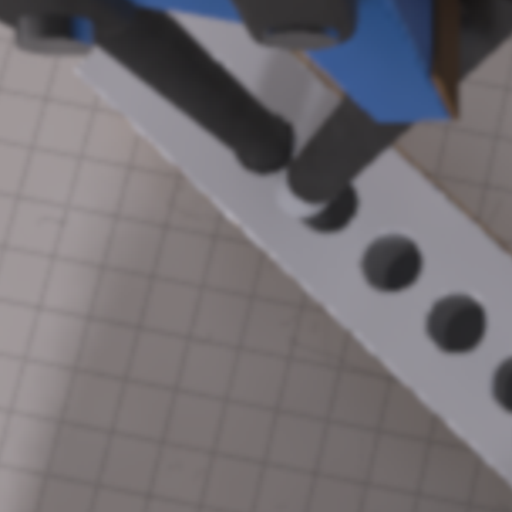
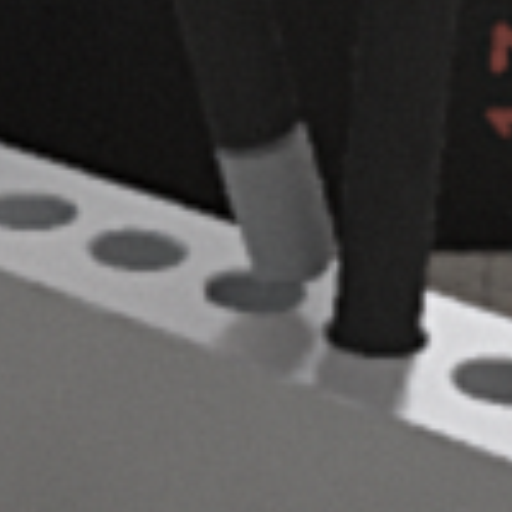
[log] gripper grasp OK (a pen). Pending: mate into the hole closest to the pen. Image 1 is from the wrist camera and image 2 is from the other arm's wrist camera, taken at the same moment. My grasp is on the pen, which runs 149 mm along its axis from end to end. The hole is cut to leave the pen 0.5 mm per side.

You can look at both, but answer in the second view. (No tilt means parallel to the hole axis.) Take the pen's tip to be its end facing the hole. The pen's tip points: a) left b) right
b
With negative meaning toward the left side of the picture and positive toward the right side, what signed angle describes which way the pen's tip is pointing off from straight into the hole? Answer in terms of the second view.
+18°
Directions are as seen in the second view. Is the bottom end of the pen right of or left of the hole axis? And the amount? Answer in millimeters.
Right, 4.0 mm
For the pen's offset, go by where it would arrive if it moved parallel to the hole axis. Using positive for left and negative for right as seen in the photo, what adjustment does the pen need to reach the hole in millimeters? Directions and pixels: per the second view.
+4.0 mm
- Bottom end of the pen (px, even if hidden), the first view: (300, 191)
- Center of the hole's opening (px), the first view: (328, 202)
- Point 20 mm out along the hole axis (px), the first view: (304, 181)
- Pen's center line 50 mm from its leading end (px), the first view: (355, 134)
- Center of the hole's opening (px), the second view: (253, 290)
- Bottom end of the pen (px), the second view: (297, 271)
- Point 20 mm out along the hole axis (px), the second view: (268, 91)
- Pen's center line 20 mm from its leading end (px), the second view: (243, 79)
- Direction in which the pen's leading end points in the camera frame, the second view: [0.27, 0.85, 0.46]
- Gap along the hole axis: 2.7 mm
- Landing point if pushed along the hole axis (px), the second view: (295, 297)
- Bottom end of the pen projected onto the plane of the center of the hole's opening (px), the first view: (304, 194)
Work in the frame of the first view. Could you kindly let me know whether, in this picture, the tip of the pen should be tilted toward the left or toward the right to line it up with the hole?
The tip should be tilted toward the right.
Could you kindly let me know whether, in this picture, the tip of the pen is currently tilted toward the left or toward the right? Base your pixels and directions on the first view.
The tip is tilted toward the left.
